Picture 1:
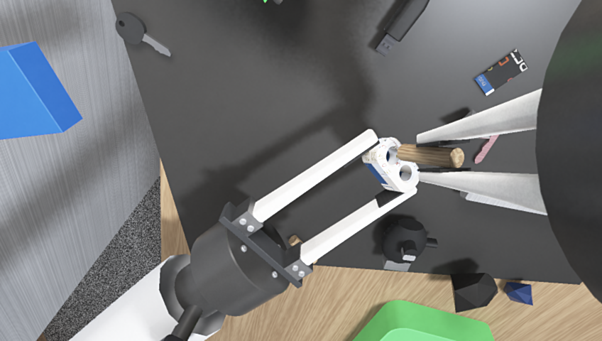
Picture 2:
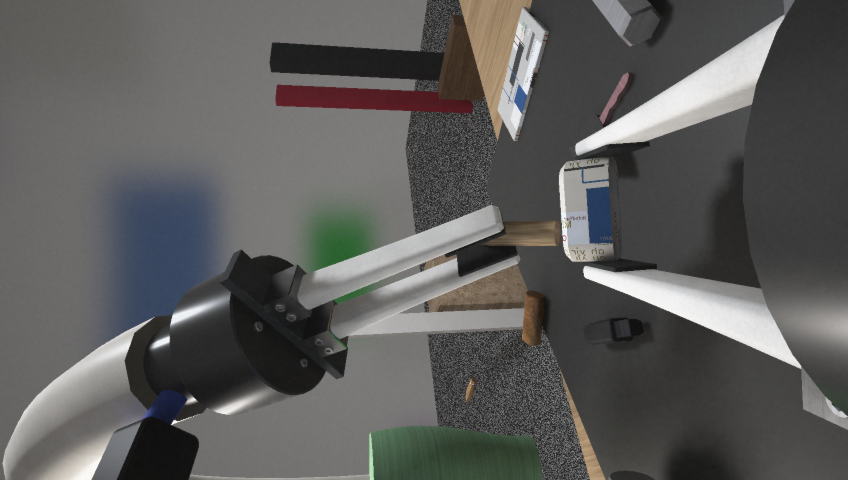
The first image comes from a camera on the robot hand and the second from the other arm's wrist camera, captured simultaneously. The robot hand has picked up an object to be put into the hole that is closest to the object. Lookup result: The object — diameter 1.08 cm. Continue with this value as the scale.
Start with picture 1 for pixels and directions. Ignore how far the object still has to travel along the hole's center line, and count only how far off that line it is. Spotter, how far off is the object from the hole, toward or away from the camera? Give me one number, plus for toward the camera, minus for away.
-3.1 mm
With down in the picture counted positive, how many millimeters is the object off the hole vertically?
-2.6 mm
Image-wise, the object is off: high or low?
High
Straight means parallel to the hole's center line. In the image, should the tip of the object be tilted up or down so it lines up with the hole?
down
